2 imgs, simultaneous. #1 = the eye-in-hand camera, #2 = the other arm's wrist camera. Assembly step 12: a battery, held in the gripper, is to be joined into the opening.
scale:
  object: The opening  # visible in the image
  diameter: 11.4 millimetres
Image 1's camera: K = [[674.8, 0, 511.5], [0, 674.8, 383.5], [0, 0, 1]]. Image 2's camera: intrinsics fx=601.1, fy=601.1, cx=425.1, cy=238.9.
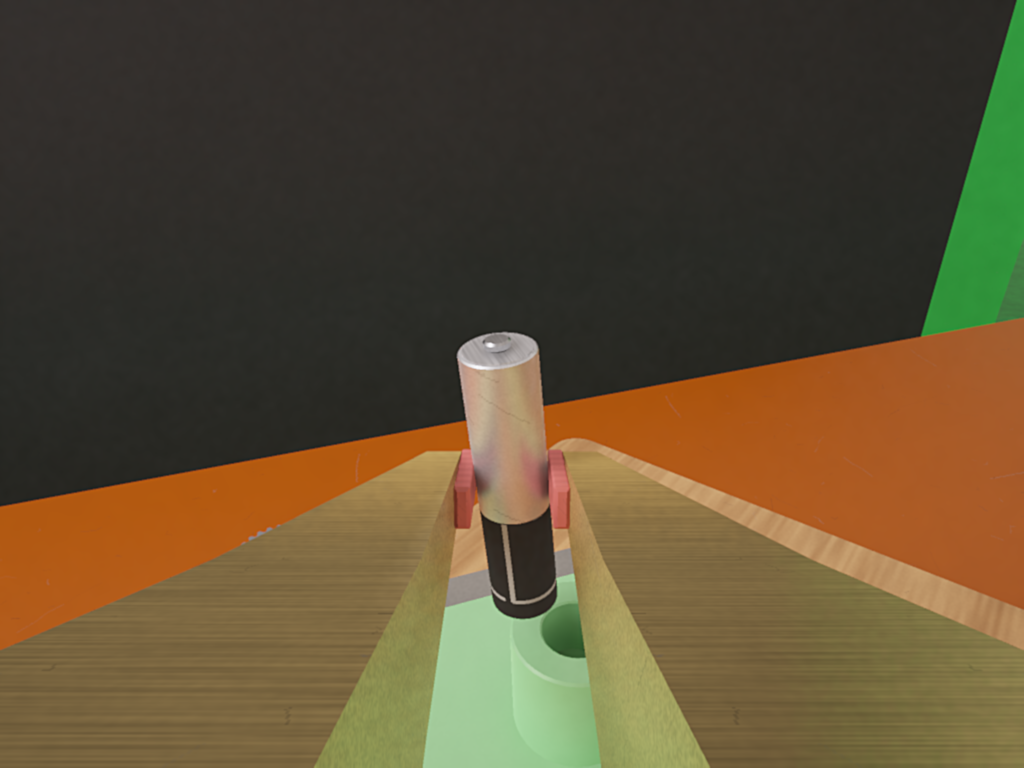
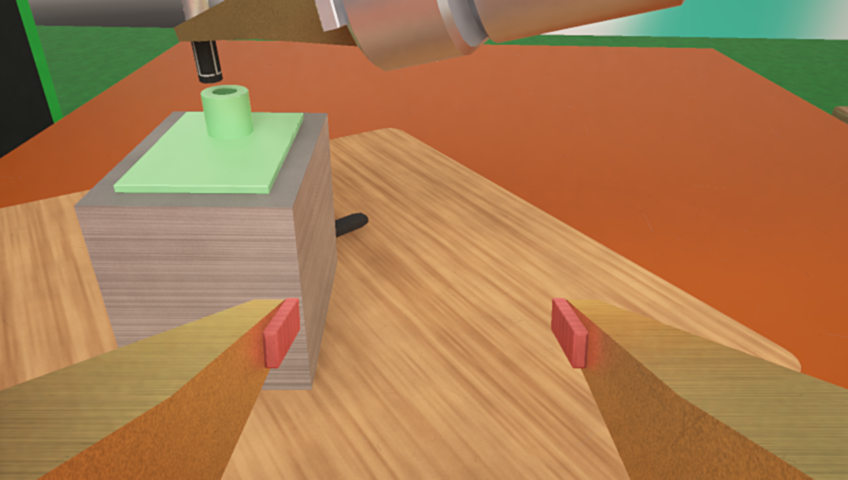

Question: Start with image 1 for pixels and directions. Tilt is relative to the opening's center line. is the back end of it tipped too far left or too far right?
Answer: left
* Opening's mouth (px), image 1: (575, 628)
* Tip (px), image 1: (525, 595)
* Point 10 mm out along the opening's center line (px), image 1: (576, 583)
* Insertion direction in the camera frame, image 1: [0.03, 0.88, 0.48]
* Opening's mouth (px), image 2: (224, 91)
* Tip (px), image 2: (211, 80)
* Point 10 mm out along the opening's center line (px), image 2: (221, 70)
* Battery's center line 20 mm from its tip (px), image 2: (202, 35)
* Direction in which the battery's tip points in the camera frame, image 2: [0.00, 0.83, 0.56]
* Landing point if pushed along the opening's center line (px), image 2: (213, 96)
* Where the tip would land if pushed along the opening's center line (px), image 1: (525, 627)
